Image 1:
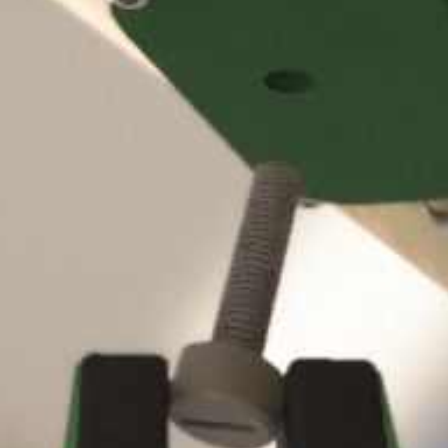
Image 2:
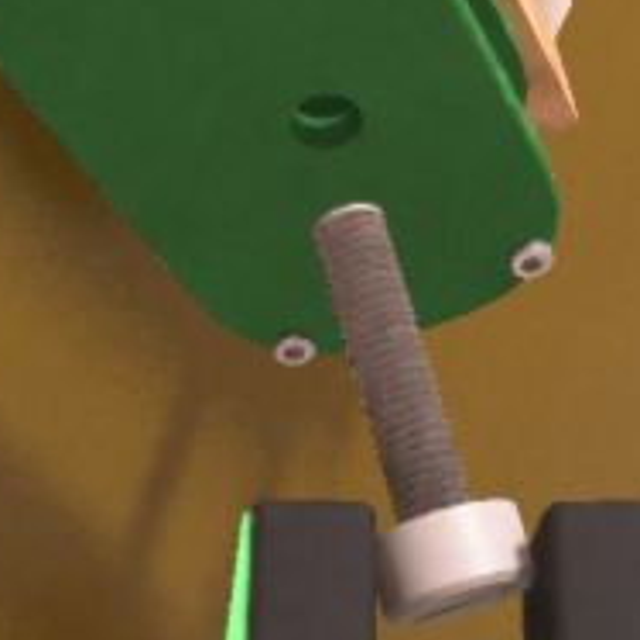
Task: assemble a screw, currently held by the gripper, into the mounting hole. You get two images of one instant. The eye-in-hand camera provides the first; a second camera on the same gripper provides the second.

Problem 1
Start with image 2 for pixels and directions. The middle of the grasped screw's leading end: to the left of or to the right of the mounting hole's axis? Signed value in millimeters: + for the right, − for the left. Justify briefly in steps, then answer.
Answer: Tip at (346, 222), mounting hole at (326, 122)
Gap along the axis ≈ 12.5 mm
Pushed straight in, it lands at (335, 117)
Its miss has a component of 9.5 px to the right
Scale that way ≈ 11.5 px/mm
Offset = 9.5 / 11.5 = 0.8 mm
Final answer: 0.8
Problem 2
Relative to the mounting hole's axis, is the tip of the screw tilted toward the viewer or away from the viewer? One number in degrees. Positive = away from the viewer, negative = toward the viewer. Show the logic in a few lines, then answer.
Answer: If it were straight, the screw would be seen about 46° from end-on
It's seen about 64° from end-on
Its back end leans 64 - 46 = 18° away from the viewer, so its tip points toward the viewer
Final answer: -18
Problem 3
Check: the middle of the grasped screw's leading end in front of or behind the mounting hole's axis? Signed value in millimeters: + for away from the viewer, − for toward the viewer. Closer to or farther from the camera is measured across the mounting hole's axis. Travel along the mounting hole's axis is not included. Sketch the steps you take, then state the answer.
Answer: Image 2: tip at (346, 222), mounting hole at (326, 122)
Image 1: tip at (278, 176), mounting hole at (288, 81)
Let g be the gap along the axis, d the offset away from image 2's camera, and s the offset to the right in image 2
s ≈ 0.8 mm
In image 2 it looks 8.1 mm out along the axis: 0.67 g + 0.74 d = 8.1
In image 1 it looks 11.3 mm out along the axis: 0.89 g - 0.46 d - 0.02 s = 11.3
Solving: g = 12.5 mm, d = -0.4 mm
Final answer: -0.4
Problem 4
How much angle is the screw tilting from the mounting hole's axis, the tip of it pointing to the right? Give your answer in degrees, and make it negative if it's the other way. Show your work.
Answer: Tip at (346, 222)
30 mm back along its center line: (456, 580)
If it were straight, that would be at (382, 549)
The difference has a component of 73.3 px to the right
At about 14.52 px/mm, that's 73.3 / 14.52 = 5.0 mm
Its back end leans asin(5.0 / 30) = 10° that way, so its tip points to the left
Final answer: -10
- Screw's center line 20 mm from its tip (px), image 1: (243, 320)
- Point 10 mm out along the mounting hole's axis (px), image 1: (286, 155)
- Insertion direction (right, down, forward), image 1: [0.10, -0.88, 0.46]
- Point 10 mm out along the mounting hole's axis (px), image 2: (334, 204)
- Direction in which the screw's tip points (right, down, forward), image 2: [-0.26, -0.81, 0.53]
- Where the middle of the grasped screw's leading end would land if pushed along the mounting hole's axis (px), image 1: (282, 83)
